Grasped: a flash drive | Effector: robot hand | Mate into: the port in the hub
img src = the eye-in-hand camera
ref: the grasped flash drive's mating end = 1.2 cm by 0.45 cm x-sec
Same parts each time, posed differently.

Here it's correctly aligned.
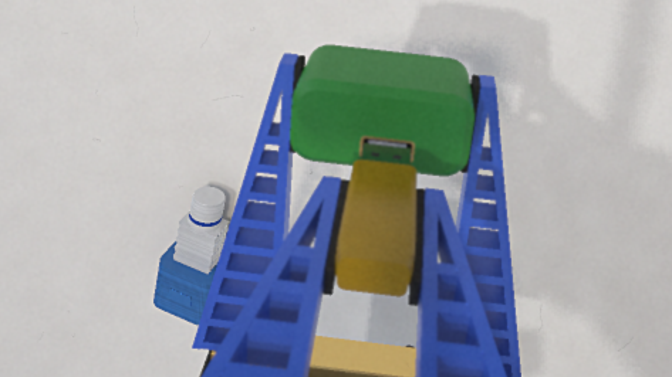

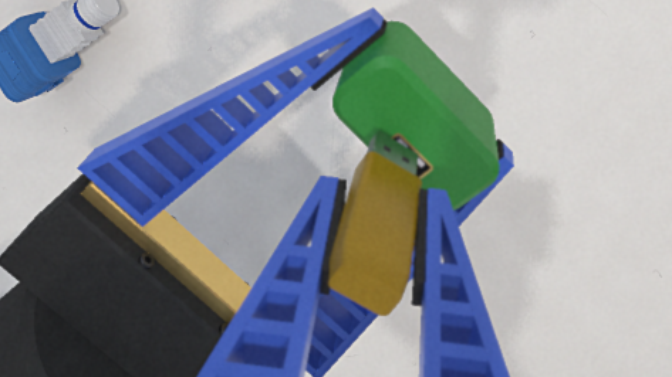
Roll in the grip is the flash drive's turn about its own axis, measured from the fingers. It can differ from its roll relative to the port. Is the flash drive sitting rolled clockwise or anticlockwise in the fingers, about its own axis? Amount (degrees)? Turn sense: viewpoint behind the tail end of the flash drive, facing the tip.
Clockwise, 26 deg
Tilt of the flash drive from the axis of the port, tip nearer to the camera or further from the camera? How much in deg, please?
Nearer, 3 deg
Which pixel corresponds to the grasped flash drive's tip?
(394, 148)
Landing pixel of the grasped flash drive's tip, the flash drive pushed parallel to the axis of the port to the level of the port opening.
(395, 140)
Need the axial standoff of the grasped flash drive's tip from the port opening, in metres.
0.0036 m

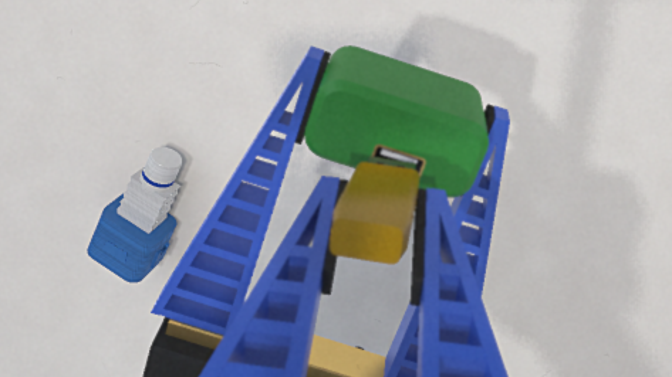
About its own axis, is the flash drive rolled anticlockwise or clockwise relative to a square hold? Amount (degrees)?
0 deg
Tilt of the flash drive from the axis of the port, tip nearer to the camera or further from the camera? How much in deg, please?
Further, 13 deg
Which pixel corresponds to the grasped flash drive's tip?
(391, 167)
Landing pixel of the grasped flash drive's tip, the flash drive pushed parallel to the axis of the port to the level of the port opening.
(392, 159)
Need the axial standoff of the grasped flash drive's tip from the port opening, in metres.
0.0045 m

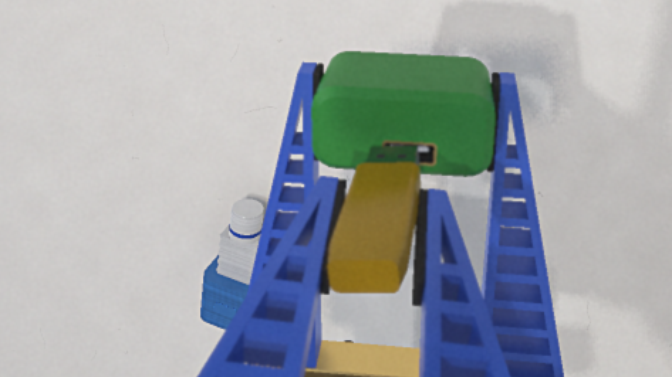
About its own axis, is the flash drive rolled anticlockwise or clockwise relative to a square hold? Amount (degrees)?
Anticlockwise, 11 deg
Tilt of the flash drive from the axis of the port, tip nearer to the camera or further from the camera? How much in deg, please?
0 deg
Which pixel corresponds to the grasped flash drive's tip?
(394, 153)
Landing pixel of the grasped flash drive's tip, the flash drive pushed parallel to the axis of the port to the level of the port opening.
(395, 151)
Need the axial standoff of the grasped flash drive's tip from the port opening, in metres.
0.0012 m

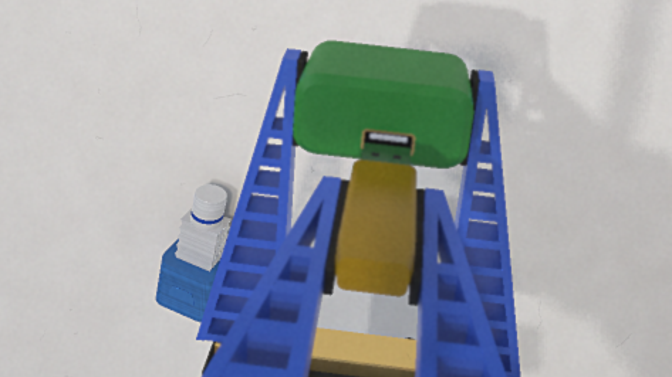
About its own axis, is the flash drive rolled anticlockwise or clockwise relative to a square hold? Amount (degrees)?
0 deg
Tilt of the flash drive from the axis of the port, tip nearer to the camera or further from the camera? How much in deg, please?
0 deg
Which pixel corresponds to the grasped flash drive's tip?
(386, 153)
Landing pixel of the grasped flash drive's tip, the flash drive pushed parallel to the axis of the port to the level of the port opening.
(387, 142)
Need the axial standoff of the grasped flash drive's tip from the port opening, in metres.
0.0061 m

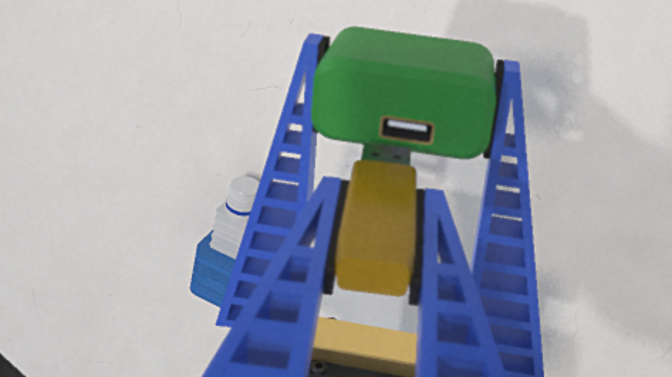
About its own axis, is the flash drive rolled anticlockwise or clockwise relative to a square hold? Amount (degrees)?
0 deg
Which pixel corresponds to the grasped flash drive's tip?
(386, 153)
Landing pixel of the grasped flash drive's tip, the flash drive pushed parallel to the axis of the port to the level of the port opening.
(388, 147)
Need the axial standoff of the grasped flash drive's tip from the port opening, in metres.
0.0034 m

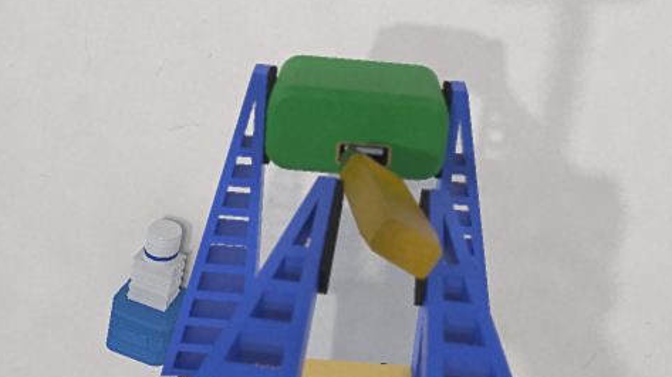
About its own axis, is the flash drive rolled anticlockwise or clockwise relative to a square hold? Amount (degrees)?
Clockwise, 29 deg
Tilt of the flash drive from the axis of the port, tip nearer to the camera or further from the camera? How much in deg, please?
Further, 7 deg
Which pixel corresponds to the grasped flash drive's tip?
(363, 163)
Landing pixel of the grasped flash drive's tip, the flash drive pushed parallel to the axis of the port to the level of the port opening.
(363, 160)
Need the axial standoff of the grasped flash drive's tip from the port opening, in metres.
0.0018 m

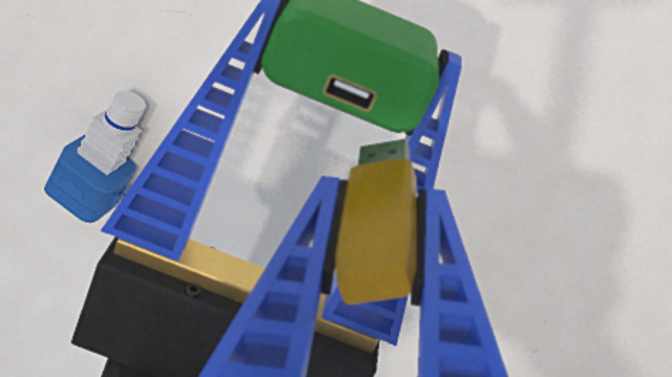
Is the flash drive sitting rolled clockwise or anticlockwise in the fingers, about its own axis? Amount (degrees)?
Anticlockwise, 18 deg
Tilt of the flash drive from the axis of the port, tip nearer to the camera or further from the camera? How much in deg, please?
Nearer, 2 deg
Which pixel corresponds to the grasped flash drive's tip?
(385, 149)
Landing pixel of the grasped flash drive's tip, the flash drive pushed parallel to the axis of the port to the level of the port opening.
(387, 122)
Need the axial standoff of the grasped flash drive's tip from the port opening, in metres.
0.0151 m
